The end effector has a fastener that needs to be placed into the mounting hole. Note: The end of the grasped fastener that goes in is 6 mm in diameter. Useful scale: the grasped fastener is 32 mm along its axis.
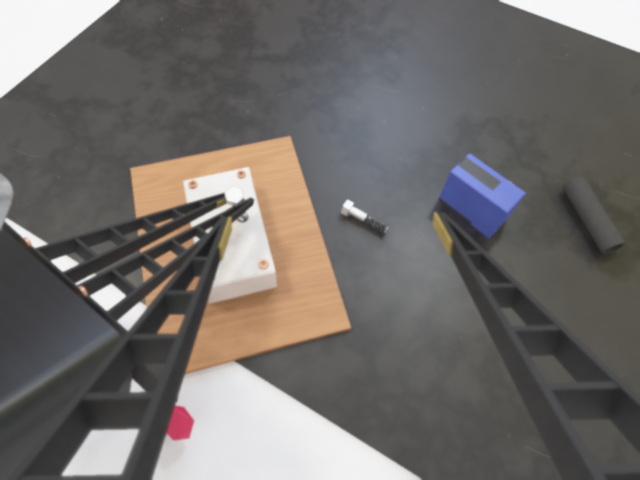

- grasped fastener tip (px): [242, 216]
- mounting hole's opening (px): [242, 217]
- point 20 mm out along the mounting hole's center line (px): [238, 199]
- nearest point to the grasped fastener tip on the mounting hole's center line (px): [242, 216]
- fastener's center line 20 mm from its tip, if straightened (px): [238, 198]
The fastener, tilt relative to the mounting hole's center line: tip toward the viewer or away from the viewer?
away
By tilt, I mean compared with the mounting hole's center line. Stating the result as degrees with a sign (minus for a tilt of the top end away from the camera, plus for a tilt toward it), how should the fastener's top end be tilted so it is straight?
-8°
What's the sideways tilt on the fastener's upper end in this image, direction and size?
Left, 3°
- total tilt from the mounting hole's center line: 9°
